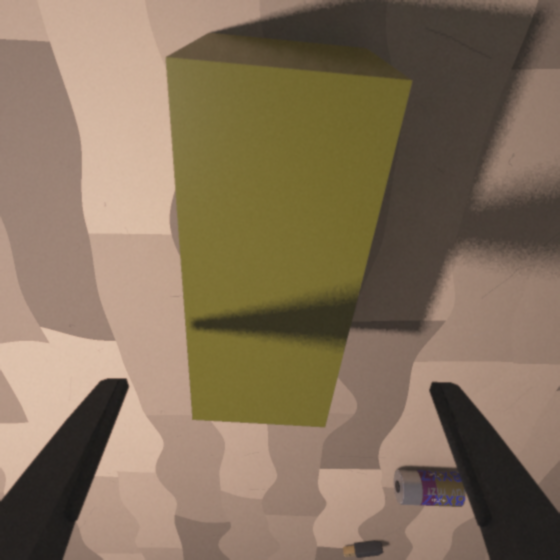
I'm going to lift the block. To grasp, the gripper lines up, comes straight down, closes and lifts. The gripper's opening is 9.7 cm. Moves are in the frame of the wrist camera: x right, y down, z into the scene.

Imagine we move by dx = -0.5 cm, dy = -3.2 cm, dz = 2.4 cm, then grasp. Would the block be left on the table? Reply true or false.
false
